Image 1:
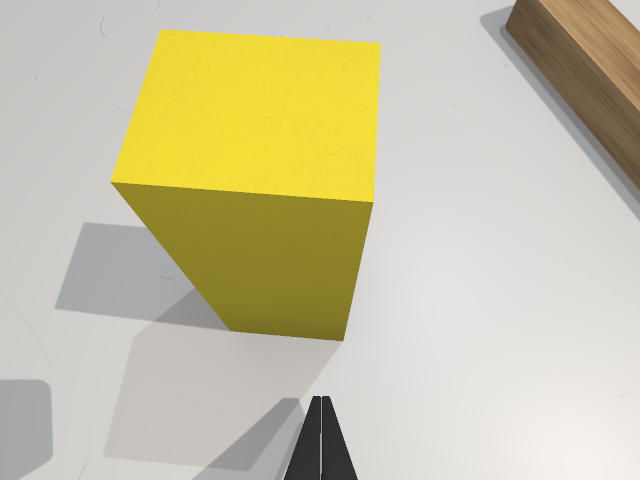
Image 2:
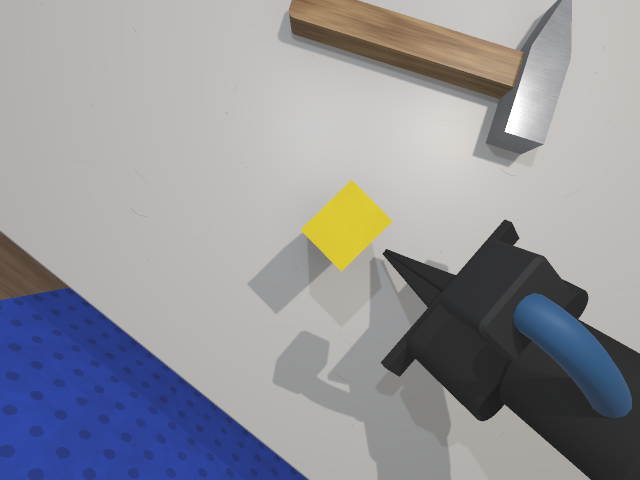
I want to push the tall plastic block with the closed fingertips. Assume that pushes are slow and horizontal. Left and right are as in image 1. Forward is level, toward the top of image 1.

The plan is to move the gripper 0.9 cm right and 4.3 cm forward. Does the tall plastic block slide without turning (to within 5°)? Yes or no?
No
